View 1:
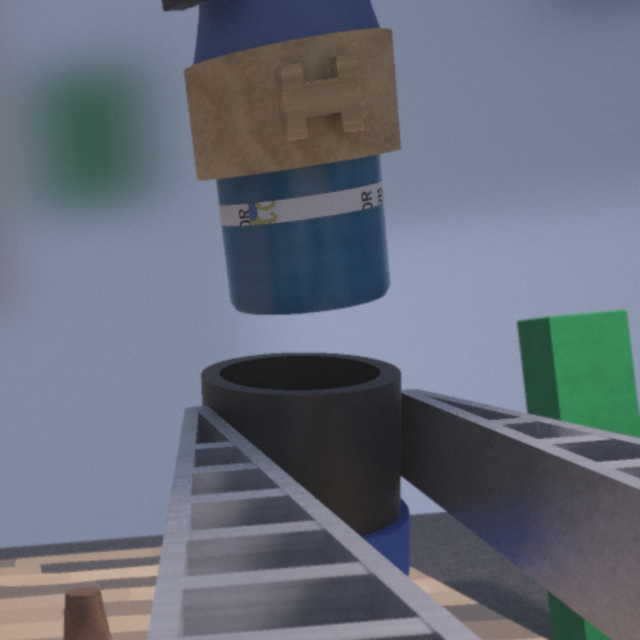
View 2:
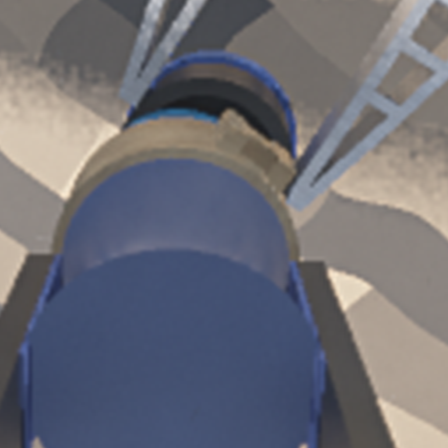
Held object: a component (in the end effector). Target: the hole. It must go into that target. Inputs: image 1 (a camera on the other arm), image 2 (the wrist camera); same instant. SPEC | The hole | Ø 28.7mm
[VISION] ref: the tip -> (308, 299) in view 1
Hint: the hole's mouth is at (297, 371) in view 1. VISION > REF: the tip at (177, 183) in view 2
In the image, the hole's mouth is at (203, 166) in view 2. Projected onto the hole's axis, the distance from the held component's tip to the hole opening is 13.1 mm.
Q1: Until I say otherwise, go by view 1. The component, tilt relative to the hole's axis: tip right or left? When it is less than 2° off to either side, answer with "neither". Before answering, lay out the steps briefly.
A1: Tip at (308, 299)
50 mm back along its center line: (281, 22)
If it were straight, that would be at (304, 20)
The difference has a component of 23.3 px left
At about 5.97 px/mm, that's 23.3 / 5.97 = 3.9 mm
Its tail end leans asin(3.9 / 50) = 4° that way, so its tip points right
Answer: right

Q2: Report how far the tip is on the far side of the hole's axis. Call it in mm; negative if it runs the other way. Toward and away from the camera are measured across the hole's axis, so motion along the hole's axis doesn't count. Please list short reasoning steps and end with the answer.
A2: View 1: tip at (308, 299), hole at (297, 371)
View 2: tip at (177, 183), hole at (203, 166)
Let g be the gap along the axis, d the offset away from view 1's camera, and s the offset to the right in view 1
s ≈ 2.2 mm
In view 1 it looks 13.5 mm out along the axis: 0.97 g + 0.22 d = 13.5
In view 2 it looks 4.1 mm out along the axis: 0.22 g + 0.77 d - 0.6 s = 4.1
Solving: g = 13.2 mm, d = 3.3 mm
Answer: 3.3

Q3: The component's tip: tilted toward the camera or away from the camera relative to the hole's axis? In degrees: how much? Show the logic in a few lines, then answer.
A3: If it were straight, the component would be seen about 82° from end-on
It's seen about 80° from end-on
Its tail end leans 82 - 80 = 2° toward the camera, so its tip points away from the camera
Answer: 2° away

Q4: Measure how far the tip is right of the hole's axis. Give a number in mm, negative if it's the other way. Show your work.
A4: Tip at (308, 299), hole at (297, 371)
Gap along the axis ≈ 13.1 mm
Pushed straight in, it lands at (309, 367)
Its miss has a component of 12.3 px right
Scale that way ≈ 5.57 px/mm
Offset = 12.3 / 5.57 = 2.2 mm
Answer: 2.2
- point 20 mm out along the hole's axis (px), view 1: (295, 265)
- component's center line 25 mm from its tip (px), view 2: (176, 224)
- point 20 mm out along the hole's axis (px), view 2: (197, 190)
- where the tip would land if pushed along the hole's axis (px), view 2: (182, 168)
